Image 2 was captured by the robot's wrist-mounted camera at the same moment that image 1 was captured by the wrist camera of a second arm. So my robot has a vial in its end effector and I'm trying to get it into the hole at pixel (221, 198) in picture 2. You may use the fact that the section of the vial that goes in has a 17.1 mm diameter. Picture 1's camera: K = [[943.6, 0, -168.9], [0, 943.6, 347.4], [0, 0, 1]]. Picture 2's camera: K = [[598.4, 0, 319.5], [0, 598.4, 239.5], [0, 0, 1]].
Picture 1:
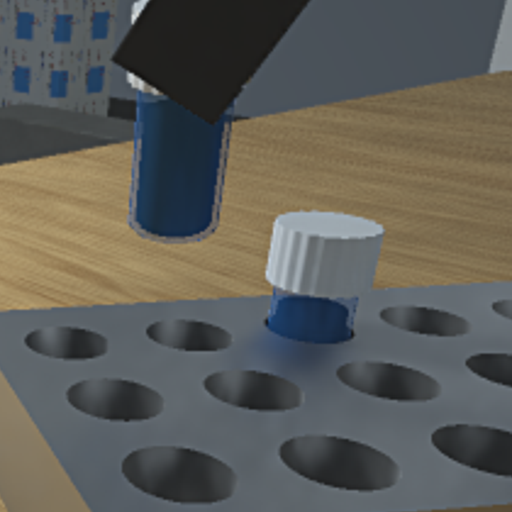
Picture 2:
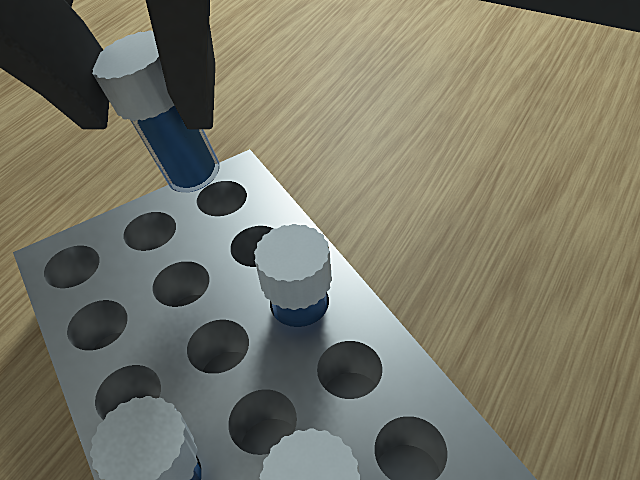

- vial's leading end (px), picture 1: [172, 226]
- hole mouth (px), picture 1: [67, 342]
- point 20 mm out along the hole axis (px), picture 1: [74, 256]
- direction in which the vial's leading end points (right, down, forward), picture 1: [0.10, 0.84, 0.54]
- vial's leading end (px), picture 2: [194, 174]
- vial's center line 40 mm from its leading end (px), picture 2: [135, 64]
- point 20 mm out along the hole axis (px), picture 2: [210, 156]
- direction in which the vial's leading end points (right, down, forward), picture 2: [0.24, 0.64, 0.73]
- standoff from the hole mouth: 29 mm
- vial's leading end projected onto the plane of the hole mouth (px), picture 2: [213, 236]
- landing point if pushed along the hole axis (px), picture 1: [155, 357]
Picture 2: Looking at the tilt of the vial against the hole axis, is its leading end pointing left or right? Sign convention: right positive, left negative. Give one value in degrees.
10
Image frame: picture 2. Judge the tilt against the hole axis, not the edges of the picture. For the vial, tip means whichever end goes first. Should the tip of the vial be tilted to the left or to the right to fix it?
The tip should be tilted to the left.
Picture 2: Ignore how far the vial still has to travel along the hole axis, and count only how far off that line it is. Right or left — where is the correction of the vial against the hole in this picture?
Right
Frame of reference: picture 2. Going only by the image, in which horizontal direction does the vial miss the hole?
Leftward
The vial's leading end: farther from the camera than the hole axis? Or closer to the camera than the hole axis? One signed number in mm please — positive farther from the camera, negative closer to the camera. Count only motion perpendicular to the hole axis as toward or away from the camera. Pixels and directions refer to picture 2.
-18
